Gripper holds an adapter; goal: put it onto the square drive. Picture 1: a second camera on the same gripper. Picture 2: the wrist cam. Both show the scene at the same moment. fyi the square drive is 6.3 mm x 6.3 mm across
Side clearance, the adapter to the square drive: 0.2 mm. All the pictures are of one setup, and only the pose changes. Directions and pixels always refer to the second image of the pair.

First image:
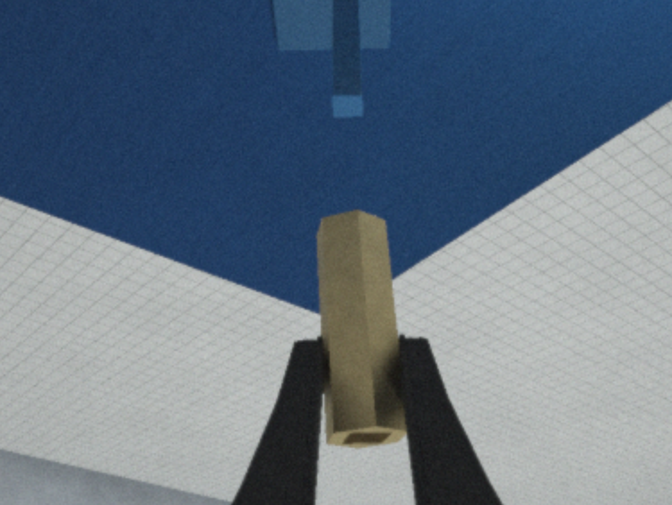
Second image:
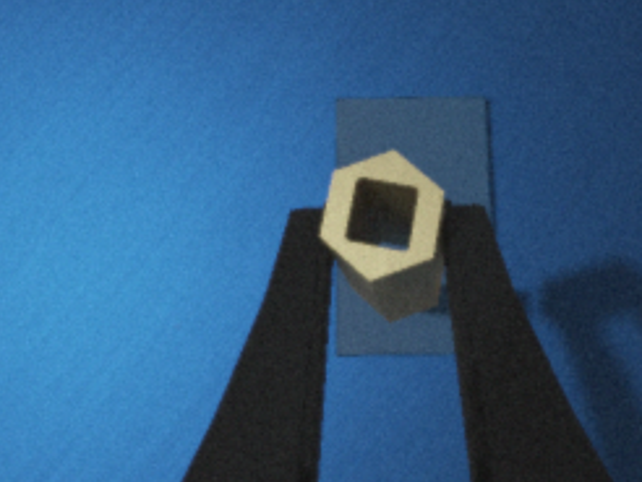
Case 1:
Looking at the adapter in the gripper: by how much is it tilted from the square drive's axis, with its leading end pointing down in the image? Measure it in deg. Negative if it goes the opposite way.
6
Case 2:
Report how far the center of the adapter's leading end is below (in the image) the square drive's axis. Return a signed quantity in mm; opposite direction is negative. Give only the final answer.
-1.2

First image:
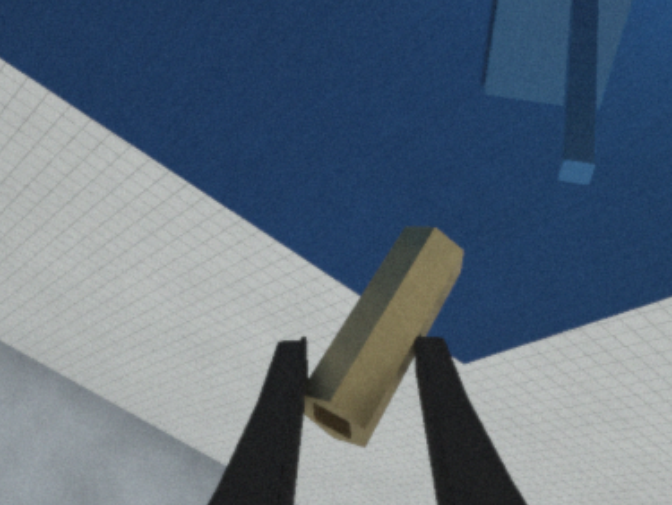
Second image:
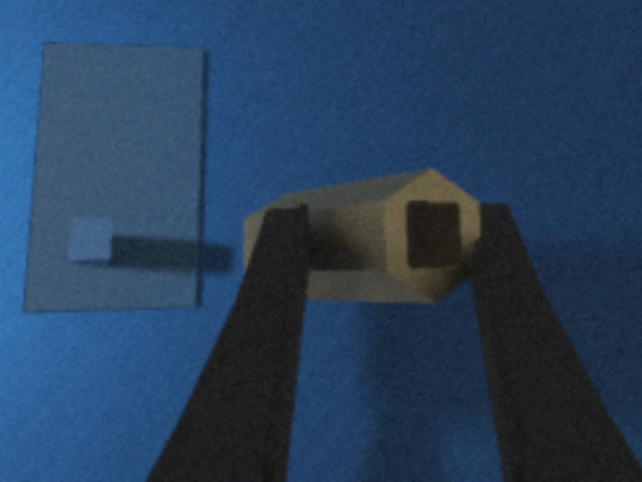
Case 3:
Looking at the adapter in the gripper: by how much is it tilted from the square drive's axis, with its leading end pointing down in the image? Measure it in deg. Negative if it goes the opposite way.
0
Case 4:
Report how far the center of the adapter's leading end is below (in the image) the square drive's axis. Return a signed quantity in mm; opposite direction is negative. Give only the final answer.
1.7

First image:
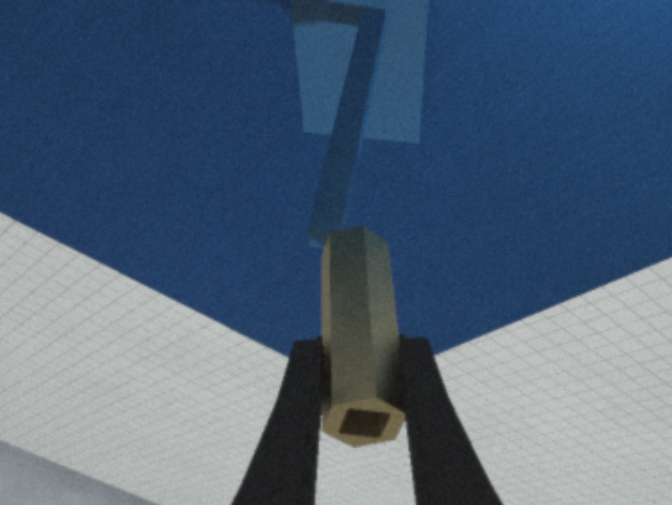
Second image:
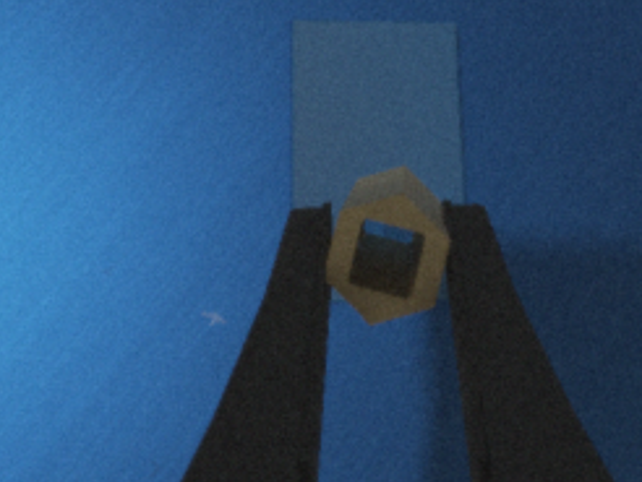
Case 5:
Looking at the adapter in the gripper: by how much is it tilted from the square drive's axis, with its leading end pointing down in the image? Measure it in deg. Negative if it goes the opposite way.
-10
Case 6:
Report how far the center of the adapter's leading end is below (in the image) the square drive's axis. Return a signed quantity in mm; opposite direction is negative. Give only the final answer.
0.0

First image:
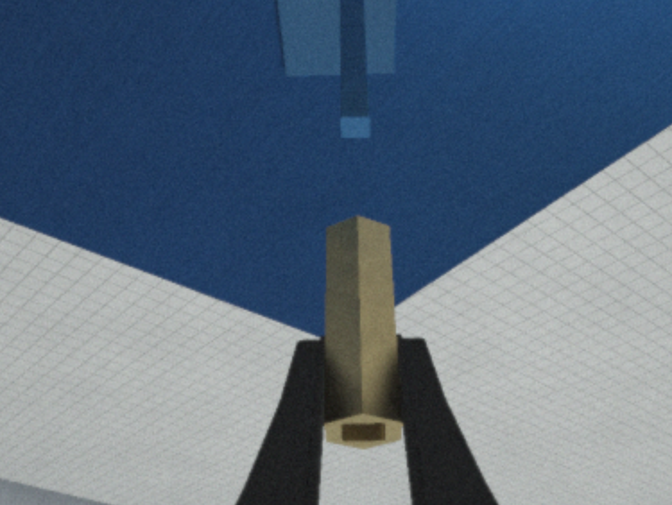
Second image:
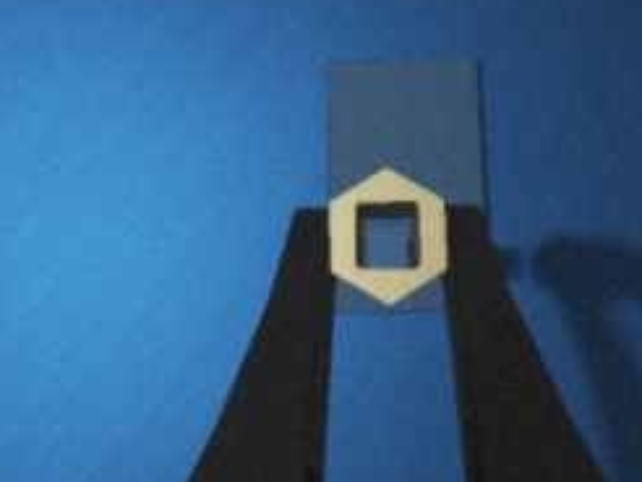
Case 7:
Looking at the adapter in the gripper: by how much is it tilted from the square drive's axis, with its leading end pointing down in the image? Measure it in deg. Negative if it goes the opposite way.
0
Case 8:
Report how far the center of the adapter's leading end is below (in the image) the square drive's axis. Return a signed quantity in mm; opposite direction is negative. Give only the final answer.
0.0

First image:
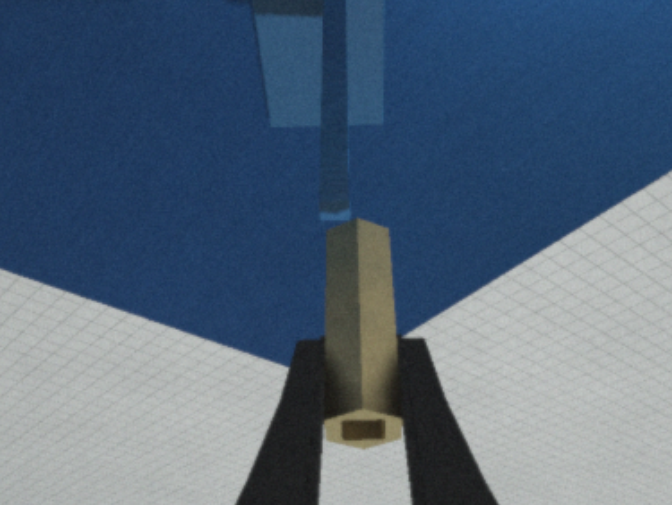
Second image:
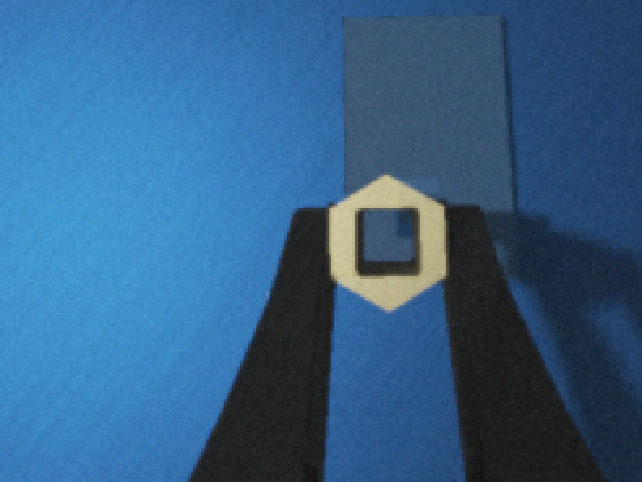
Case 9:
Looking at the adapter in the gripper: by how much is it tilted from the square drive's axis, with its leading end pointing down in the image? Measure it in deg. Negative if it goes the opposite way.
-3
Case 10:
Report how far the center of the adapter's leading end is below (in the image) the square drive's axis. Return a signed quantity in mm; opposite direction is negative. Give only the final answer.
5.4
